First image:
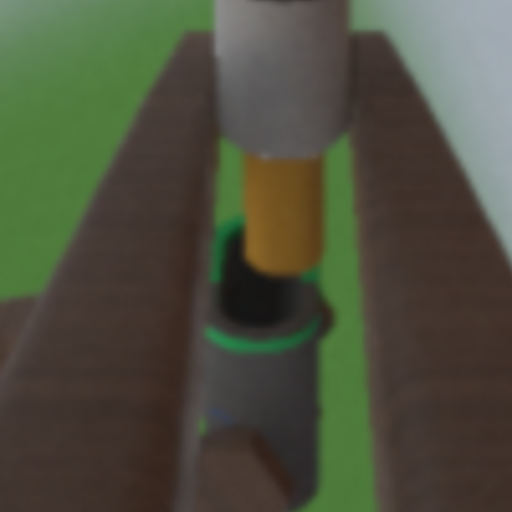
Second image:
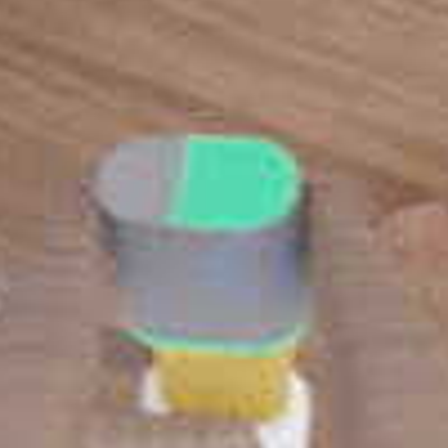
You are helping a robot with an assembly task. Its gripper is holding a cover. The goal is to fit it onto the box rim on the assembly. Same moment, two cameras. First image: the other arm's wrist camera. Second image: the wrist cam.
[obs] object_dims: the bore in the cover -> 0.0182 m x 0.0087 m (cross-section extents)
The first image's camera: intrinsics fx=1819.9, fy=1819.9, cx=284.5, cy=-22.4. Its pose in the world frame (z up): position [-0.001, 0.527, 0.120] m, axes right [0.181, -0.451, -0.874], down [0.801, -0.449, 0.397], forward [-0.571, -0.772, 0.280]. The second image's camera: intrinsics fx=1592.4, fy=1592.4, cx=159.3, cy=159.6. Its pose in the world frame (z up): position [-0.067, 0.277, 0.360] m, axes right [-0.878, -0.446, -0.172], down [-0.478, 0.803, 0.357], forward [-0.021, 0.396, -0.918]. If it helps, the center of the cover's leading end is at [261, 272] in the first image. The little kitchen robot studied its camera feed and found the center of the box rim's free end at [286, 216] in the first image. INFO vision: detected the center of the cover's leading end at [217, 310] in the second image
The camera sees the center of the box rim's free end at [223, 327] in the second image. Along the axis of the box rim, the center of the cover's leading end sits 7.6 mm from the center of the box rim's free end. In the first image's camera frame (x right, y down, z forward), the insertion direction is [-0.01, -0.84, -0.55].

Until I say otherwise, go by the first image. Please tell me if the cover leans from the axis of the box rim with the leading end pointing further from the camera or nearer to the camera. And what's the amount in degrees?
further, 5°
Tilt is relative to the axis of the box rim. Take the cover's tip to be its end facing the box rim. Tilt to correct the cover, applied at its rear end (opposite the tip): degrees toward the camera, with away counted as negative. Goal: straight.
-5°
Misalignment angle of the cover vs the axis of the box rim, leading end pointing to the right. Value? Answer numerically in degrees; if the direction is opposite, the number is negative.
0
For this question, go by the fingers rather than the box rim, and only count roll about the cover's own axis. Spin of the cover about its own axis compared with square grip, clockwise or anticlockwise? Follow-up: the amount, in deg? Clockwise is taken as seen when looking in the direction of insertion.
clockwise, 10°
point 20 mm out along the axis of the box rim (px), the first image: [287, 355]
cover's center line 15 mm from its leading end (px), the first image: [263, 382]
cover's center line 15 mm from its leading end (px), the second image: [204, 233]
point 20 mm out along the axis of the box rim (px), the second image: [221, 230]
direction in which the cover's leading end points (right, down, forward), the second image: [0.13, 0.66, 0.74]
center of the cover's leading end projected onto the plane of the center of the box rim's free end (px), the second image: [218, 344]
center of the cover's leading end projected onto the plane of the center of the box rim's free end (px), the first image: [260, 217]
